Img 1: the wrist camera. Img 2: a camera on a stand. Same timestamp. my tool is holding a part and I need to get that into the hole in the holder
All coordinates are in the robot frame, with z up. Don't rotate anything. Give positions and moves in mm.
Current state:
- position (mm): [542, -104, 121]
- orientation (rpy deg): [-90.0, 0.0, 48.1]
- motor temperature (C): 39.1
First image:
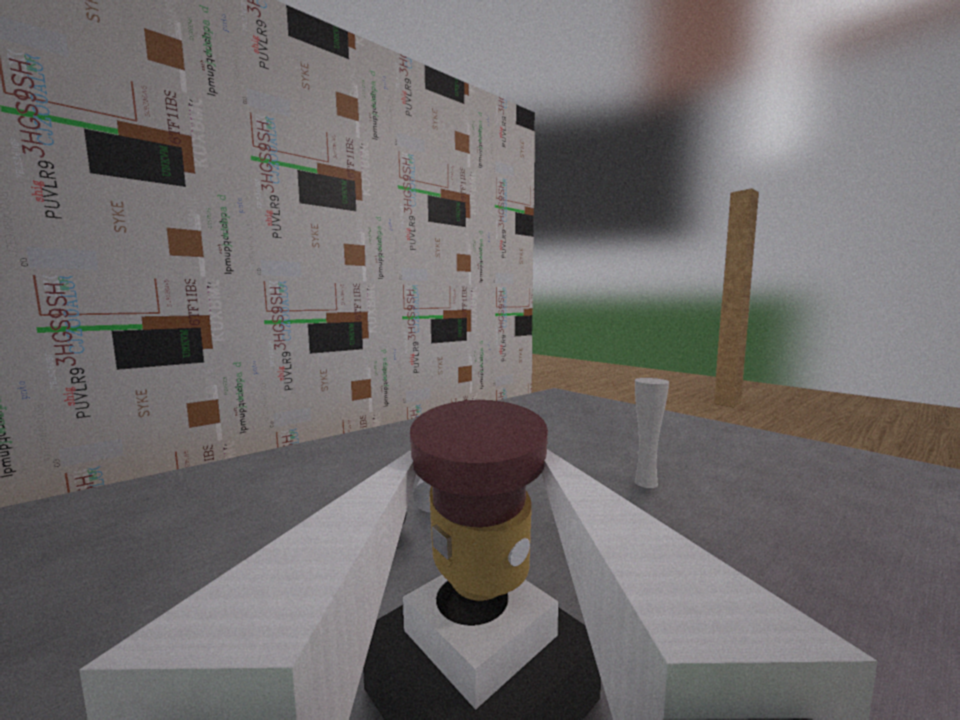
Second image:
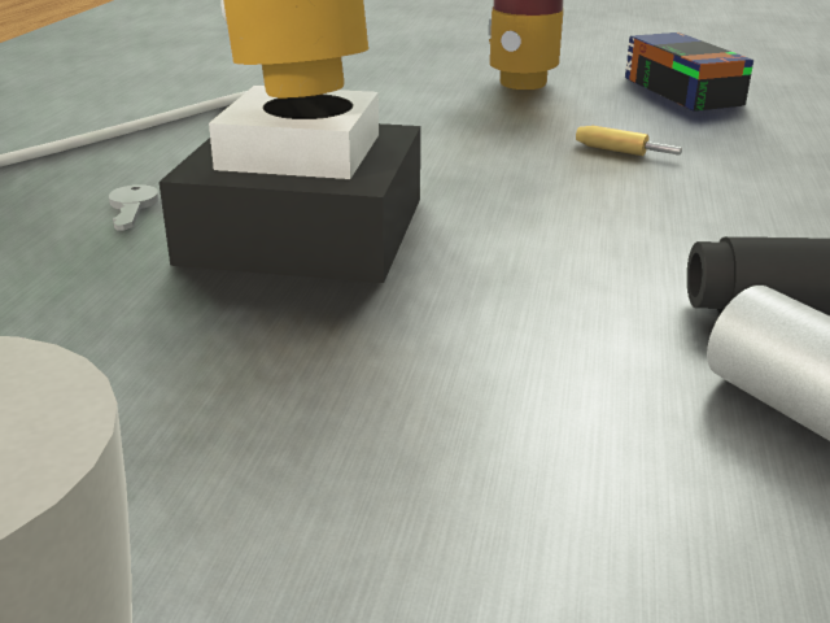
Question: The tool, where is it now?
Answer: [542, -104, 121]
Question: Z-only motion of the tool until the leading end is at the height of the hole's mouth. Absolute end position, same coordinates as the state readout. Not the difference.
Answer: [542, -104, 114]
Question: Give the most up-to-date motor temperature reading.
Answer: 39.1 C
